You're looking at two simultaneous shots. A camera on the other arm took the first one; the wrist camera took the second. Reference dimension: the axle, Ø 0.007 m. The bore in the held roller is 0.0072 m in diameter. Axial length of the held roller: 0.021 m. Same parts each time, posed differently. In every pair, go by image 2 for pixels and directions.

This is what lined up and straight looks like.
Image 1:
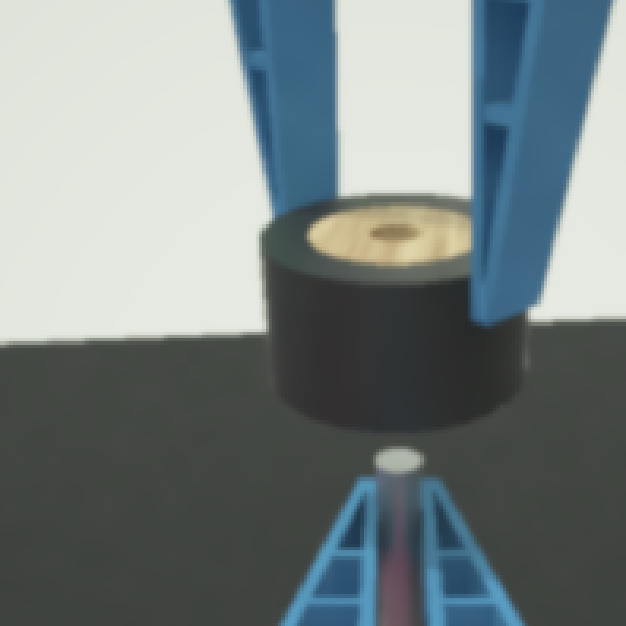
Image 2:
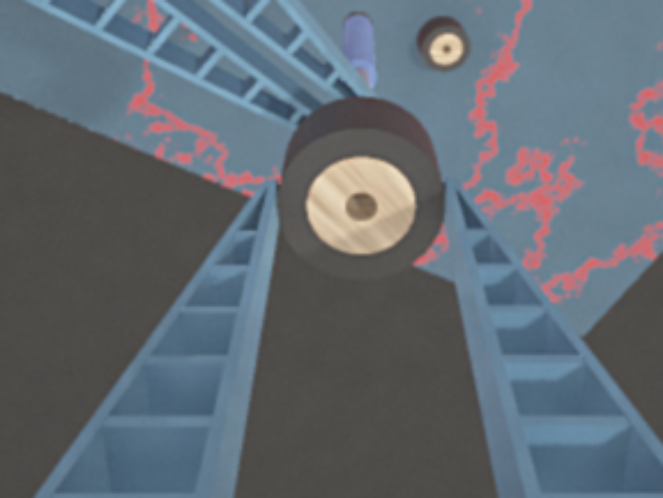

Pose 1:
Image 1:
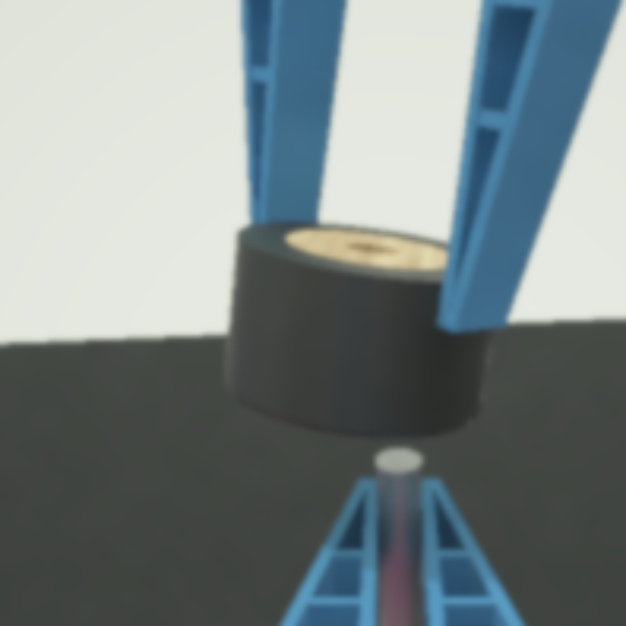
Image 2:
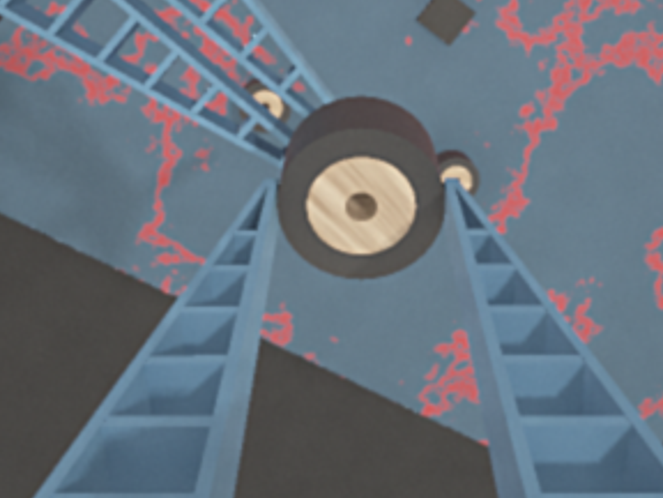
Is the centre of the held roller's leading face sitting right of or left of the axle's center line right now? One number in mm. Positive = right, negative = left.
3
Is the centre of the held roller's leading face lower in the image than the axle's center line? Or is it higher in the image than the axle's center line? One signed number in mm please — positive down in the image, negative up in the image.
-6
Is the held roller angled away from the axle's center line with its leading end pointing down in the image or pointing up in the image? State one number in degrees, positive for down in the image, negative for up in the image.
-13
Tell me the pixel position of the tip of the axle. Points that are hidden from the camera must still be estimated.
(350, 180)
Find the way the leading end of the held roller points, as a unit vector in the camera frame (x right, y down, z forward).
[0.00, -0.38, 0.92]
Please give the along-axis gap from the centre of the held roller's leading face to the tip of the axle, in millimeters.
12 mm
